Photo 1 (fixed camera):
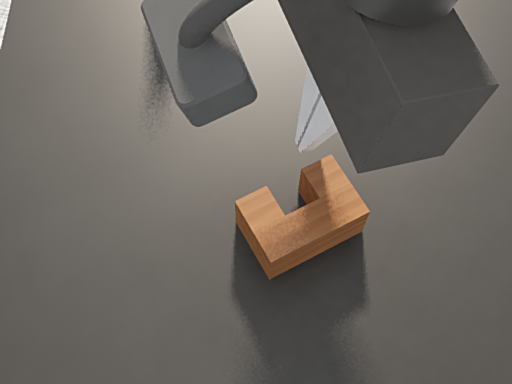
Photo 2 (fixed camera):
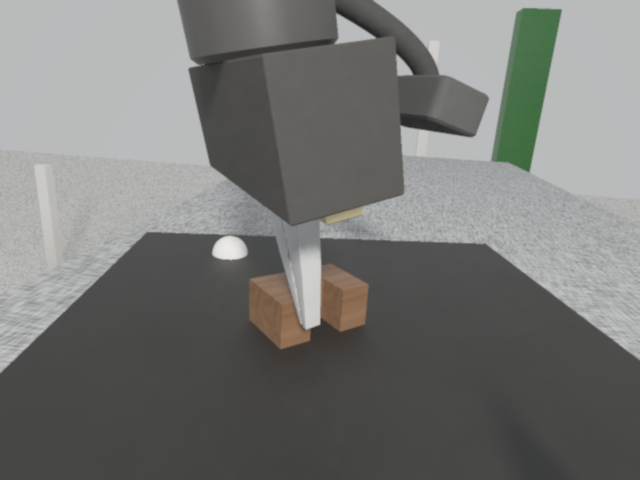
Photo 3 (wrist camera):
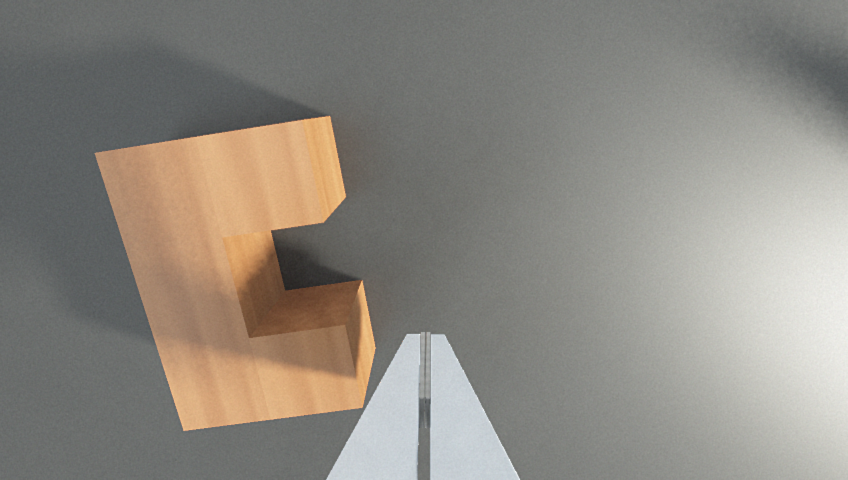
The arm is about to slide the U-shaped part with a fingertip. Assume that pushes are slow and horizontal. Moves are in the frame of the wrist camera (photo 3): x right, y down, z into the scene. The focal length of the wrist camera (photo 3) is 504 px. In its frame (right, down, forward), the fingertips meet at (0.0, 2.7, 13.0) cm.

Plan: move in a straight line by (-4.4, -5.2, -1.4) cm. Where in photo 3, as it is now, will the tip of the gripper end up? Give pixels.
(236, 131)

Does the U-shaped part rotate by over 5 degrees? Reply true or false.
true

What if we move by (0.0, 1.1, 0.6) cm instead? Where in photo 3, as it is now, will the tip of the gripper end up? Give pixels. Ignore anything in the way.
(425, 380)
